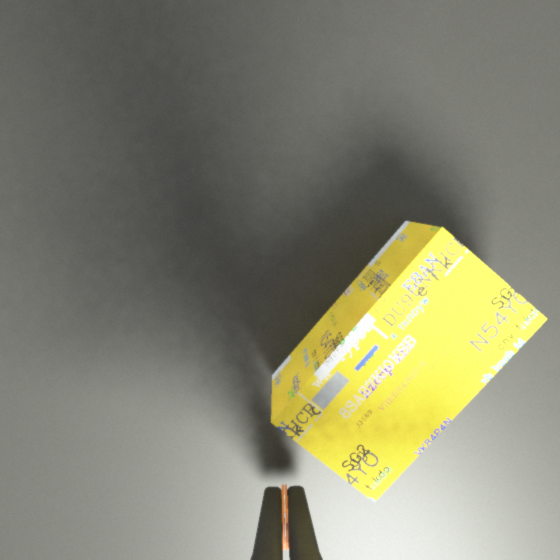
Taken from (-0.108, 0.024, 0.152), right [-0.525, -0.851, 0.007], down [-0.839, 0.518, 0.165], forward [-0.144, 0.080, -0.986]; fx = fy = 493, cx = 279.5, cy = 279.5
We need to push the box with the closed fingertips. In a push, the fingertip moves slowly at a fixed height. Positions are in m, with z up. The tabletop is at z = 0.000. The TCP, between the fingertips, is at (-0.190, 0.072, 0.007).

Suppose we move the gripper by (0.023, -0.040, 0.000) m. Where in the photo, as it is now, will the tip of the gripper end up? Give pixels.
(355, 377)

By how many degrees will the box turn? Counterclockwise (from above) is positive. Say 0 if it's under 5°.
0
